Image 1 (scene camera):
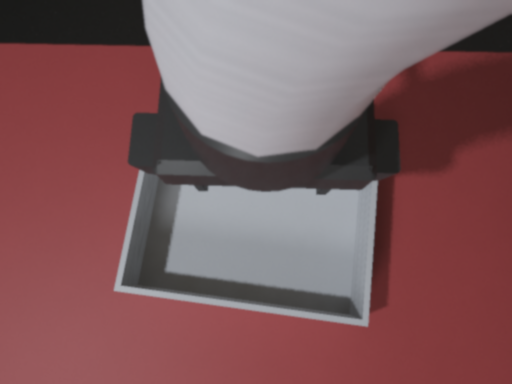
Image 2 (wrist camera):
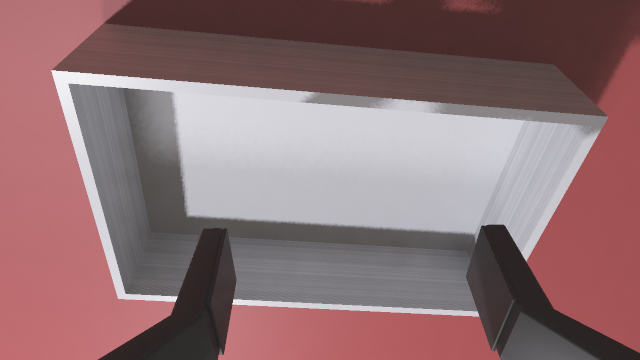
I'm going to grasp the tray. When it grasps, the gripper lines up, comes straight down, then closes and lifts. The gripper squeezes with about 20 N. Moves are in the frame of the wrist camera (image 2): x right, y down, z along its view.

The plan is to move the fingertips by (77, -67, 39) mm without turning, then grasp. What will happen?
A finger hits the tray on the way in.

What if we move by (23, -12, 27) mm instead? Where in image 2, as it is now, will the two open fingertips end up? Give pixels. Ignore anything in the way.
(314, 208) and (512, 206)

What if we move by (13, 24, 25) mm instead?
(285, 311) and (485, 308)

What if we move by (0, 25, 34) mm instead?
(250, 307) and (440, 304)

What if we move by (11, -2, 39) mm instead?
(281, 233) and (464, 230)

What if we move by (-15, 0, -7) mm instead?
(172, 260) and (428, 257)

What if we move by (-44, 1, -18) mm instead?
(37, 270) and (317, 266)

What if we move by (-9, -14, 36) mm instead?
(227, 199) and (414, 197)

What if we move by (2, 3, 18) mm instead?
(247, 254) and (459, 251)
